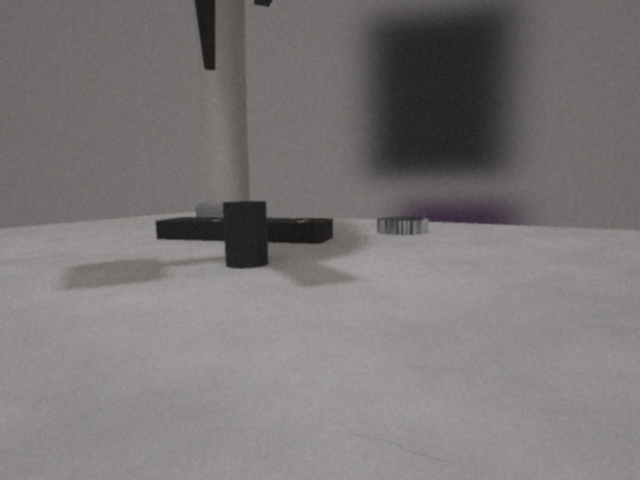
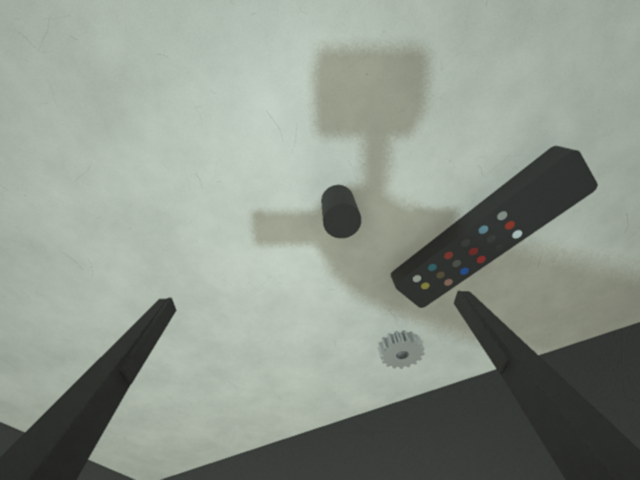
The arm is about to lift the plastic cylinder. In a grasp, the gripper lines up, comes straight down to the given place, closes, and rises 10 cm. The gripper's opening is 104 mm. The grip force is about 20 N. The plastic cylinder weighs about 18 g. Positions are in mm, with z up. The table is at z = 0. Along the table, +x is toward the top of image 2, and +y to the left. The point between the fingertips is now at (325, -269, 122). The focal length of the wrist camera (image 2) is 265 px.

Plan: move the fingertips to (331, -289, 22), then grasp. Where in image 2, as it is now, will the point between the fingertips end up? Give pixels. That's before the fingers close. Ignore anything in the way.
(343, 191)

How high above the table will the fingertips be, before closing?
22 mm

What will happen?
It slips out as the fingers close.
